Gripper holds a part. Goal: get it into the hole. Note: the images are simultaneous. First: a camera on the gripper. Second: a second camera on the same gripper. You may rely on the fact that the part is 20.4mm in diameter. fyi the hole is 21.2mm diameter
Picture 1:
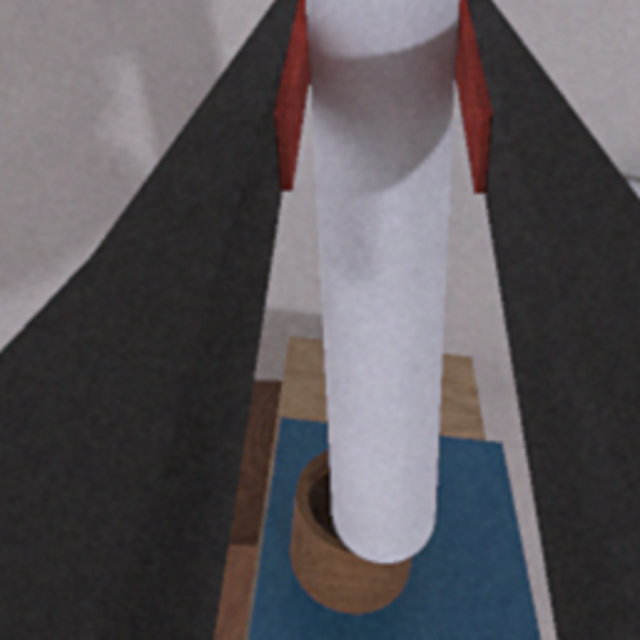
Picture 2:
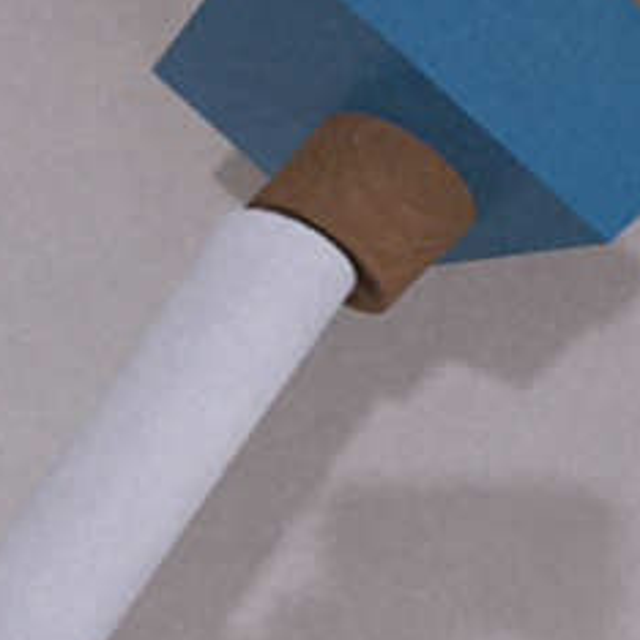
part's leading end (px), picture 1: (383, 509)
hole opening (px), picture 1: (358, 496)
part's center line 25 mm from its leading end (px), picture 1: (383, 427)
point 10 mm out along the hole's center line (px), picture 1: (363, 458)
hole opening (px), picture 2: (313, 257)
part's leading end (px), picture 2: (286, 253)
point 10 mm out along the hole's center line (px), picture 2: (265, 307)
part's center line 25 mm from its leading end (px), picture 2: (187, 393)
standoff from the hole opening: 3.9 mm
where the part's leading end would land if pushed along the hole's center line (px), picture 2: (305, 232)
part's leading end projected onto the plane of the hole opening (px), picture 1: (381, 524)

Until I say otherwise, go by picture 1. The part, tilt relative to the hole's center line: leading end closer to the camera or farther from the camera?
farther

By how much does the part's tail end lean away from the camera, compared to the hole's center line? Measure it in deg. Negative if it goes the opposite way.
-10

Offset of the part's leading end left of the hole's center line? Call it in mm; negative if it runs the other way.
-5.5

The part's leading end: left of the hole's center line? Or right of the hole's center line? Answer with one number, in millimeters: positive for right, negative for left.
5.5

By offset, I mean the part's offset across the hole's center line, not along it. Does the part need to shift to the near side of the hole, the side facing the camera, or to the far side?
far

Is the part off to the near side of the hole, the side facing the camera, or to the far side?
near

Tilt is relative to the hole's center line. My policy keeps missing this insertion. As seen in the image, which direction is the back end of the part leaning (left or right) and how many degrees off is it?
Left, 6 degrees
